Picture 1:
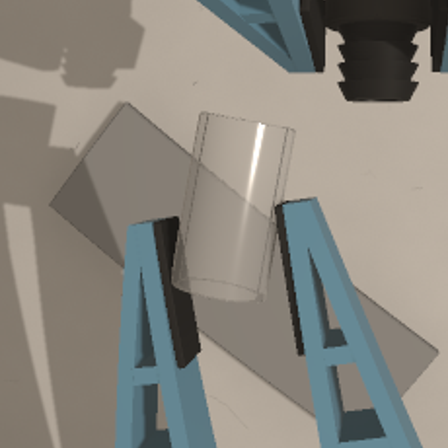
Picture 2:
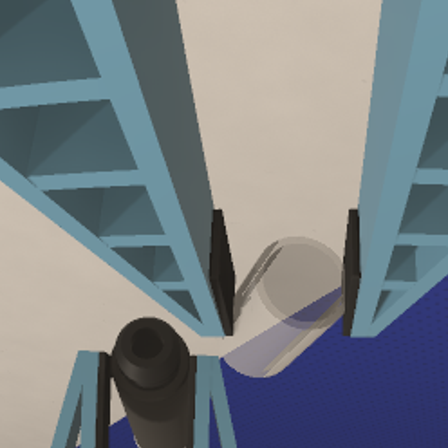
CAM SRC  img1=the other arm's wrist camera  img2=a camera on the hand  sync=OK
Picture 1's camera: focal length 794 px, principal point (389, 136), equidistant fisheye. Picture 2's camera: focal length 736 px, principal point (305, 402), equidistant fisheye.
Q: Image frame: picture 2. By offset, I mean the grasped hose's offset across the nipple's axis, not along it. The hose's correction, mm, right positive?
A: -25.3 mm

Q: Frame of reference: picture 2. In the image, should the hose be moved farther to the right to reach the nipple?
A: No

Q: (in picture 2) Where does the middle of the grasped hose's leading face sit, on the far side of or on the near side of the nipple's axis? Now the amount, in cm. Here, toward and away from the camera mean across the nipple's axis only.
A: Far side, 0.09 cm

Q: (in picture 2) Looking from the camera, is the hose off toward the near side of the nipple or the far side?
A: Far side

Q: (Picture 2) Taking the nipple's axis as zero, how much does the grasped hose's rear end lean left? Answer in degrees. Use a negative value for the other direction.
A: -11

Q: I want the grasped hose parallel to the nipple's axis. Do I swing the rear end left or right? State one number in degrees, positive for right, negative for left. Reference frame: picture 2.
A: -11
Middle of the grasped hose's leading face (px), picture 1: (248, 120)
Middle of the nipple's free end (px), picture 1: (378, 100)
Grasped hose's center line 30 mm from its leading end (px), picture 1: (221, 271)
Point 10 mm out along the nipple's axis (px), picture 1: (378, 152)
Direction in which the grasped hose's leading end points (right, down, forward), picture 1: [0.18, -0.98, 0.03]
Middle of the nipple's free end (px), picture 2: (146, 343)
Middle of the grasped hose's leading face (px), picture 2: (256, 337)
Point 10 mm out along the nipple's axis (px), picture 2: (144, 328)
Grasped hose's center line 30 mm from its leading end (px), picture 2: (297, 289)
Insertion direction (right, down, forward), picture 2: [-0.15, 0.25, 0.96]
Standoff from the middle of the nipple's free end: 0.37 cm
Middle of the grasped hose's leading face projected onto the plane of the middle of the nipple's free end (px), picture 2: (254, 343)
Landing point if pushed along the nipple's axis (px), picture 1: (248, 101)

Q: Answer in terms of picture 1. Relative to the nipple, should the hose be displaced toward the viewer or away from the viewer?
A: Toward the viewer
